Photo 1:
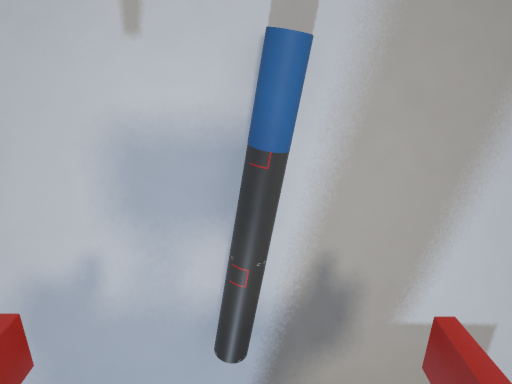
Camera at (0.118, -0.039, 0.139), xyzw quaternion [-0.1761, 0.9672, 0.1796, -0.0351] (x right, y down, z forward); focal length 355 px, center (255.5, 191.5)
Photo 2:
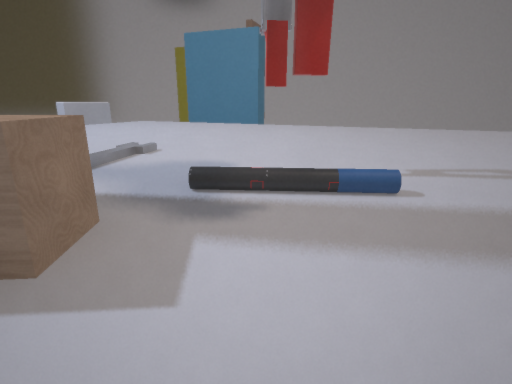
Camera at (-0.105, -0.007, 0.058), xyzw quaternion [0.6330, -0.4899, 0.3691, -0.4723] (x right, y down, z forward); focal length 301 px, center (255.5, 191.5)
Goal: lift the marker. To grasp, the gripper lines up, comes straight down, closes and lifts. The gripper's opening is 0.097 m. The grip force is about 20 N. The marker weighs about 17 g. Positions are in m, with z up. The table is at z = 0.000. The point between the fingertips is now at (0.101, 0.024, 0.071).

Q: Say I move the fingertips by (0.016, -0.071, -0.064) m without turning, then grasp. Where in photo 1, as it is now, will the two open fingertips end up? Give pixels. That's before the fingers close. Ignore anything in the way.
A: (120, 28) and (407, 32)

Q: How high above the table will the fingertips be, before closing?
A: 0.007 m

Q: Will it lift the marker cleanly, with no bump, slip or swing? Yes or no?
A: Yes
